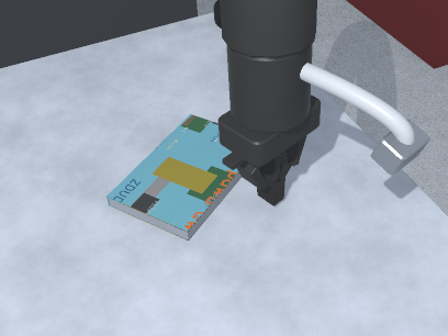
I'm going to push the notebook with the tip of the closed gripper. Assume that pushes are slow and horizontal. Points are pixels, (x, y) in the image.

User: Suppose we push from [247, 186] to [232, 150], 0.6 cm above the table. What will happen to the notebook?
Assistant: It slides, and turns counterclockwise by about 25° (seen from above).

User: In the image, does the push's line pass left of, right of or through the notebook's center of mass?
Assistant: Right of it
